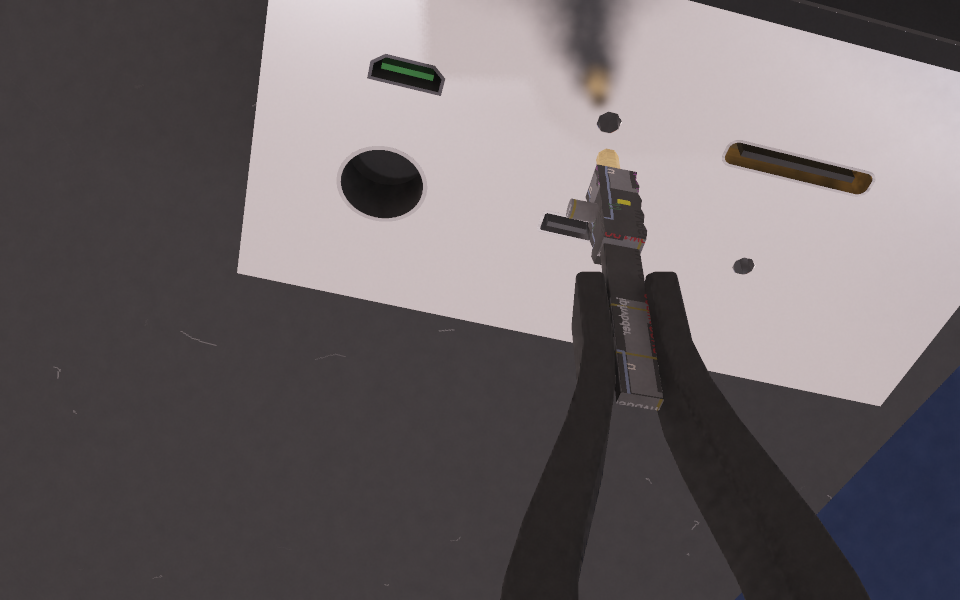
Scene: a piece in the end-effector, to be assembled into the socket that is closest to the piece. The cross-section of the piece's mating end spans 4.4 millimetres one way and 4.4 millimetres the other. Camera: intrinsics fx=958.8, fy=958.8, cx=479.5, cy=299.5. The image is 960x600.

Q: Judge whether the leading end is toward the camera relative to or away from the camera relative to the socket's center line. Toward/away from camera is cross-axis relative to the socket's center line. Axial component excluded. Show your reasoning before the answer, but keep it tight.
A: Leading end at (607, 157), socket at (609, 122)
Gap along the axis ≈ 11.9 mm
Pushed straight in, it lands at (603, 128)
Its miss has a component of 4.2 px away from the camera
Scale that way ≈ 3.97 px/mm
Offset = 4.2 / 3.97 = 1.1 mm
=> Away
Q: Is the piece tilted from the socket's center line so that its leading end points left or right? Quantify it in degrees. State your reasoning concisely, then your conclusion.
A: Leading end at (607, 157)
50 mm back along its center line: (628, 317)
If it were straight, that would be at (628, 317)
The difference has a component of 0.0 px right
At about 5.94 px/mm, that's 0.0 / 5.94 = 0.0 mm
Its rear end leans asin(0.0 / 50) = 0° that way
=> 0°
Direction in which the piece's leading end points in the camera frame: [0.03, -0.66, 0.75]
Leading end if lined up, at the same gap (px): (613, 152)
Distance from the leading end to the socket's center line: 1.8 mm
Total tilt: 0°
